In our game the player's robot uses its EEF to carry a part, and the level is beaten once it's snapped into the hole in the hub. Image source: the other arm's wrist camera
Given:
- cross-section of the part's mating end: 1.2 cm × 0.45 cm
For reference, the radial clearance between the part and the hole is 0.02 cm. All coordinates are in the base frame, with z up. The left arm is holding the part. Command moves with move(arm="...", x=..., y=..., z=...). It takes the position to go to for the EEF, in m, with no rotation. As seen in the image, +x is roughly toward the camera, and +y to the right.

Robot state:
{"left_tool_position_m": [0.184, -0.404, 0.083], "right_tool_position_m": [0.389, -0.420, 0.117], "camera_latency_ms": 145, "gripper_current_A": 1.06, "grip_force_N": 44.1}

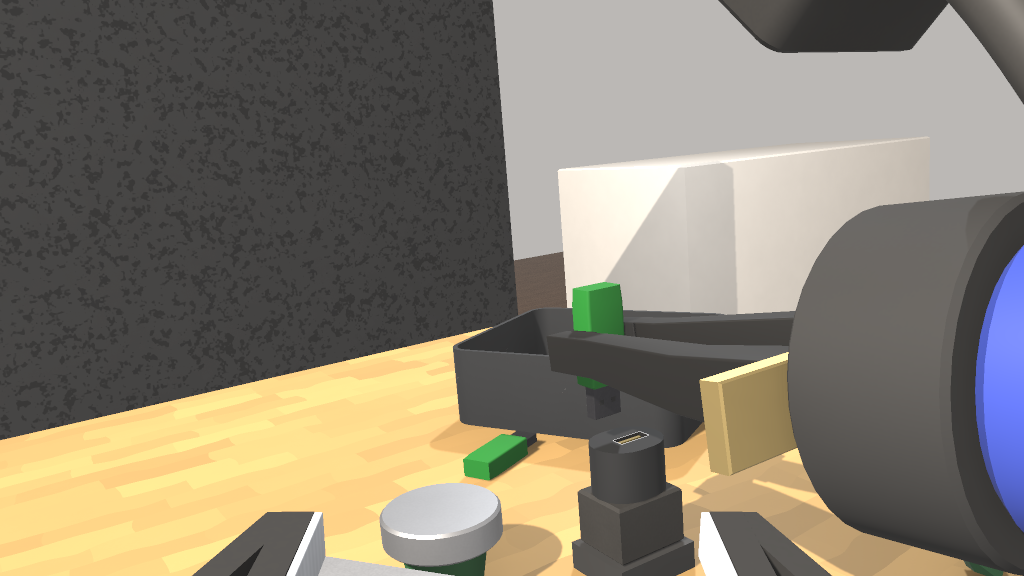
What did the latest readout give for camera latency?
145 ms
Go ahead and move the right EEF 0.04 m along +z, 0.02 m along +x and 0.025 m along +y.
move(arm="right", x=0.409, y=-0.395, z=0.157)
